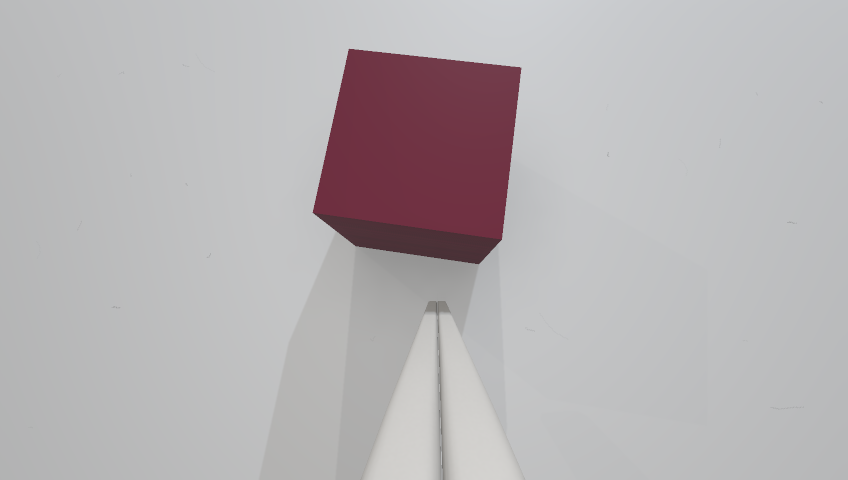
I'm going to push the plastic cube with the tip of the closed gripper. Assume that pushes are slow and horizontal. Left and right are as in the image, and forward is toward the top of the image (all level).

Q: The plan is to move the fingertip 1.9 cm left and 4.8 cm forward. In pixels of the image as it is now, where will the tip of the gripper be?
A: [382, 176]

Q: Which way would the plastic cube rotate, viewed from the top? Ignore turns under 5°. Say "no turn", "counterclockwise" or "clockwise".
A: clockwise
